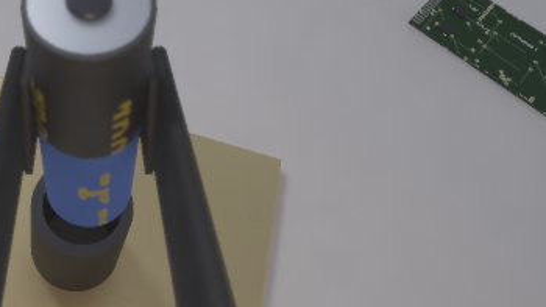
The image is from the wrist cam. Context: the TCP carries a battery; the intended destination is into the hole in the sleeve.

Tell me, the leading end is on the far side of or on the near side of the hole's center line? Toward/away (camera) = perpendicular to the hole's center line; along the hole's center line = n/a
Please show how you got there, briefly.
Leading end at [88, 185], hole at [82, 205]
Gap along the axis ≈ 22.9 mm
Pushed straight in, it lands at [82, 219]
Its miss has a component of 13.3 px to the near side
Scale that way ≈ 3.46 px/mm
Offset = 13.3 / 3.46 = 3.8 mm
Answer: near side
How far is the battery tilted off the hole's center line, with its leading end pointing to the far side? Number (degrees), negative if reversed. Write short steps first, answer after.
If it were straight, the battery would be seen about 24° from end-on
It's seen about 23° from end-on
Its top leans 24 - 23 = 1° to the near side, so its leading end points to the far side
Answer: 1
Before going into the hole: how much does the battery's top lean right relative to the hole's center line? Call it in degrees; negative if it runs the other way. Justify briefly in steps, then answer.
Leading end at [88, 185]
50 mm back along its center line: [88, 74]
If it were straight, that would be at [109, 74]
The difference has a component of 20.2 px left
At about 5.58 px/mm, that's 20.2 / 5.58 = 3.6 mm
Its top leans asin(3.6 / 50) = 4° that way, so its leading end points right
Answer: -4
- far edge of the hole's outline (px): [88, 169]
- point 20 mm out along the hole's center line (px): [87, 175]
